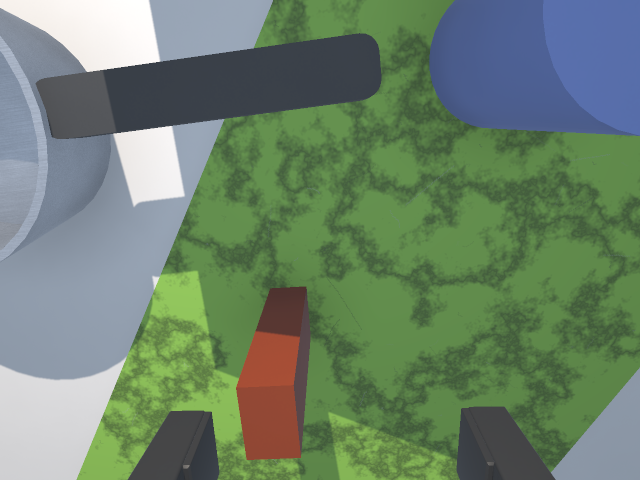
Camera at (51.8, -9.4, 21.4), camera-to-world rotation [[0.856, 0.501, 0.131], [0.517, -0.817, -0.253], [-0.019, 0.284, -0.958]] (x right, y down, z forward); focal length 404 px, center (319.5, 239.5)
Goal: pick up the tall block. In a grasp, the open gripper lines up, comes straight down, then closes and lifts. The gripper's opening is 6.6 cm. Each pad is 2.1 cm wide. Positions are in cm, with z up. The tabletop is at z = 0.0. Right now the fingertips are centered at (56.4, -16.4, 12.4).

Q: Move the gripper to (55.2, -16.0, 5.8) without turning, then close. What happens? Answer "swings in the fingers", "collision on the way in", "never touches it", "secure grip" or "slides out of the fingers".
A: never touches it

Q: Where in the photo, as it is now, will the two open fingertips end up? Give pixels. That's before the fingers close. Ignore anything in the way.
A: (235, 305) and (391, 301)
